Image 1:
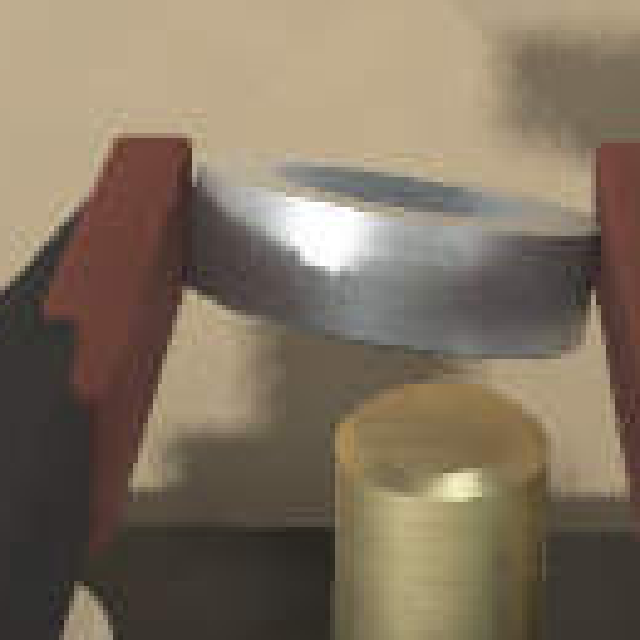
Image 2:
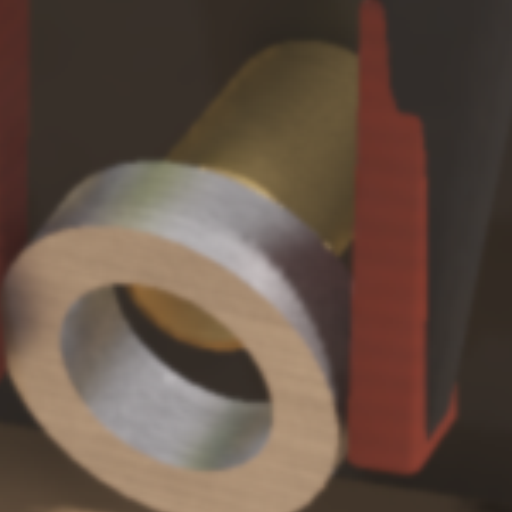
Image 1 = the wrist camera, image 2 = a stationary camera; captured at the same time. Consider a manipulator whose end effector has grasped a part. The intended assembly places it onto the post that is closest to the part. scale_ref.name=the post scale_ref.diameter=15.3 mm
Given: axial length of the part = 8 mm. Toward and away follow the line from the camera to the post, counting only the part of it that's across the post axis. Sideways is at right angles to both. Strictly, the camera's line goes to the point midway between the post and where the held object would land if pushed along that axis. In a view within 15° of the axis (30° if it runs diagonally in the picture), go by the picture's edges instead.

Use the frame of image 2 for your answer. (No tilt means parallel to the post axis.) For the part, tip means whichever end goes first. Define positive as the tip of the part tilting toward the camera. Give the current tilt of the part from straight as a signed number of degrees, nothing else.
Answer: 18
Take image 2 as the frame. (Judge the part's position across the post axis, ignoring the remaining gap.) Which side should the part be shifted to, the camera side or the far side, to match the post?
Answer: The far side, 3.7 mm.
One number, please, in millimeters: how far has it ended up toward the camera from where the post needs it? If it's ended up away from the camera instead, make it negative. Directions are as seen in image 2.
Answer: +3.7 mm
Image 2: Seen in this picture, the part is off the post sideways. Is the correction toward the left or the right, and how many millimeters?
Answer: Toward the left, 2.8 mm
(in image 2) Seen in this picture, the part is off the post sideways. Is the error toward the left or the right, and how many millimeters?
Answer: Toward the right, 2.8 mm
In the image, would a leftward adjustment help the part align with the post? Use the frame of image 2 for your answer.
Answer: Yes
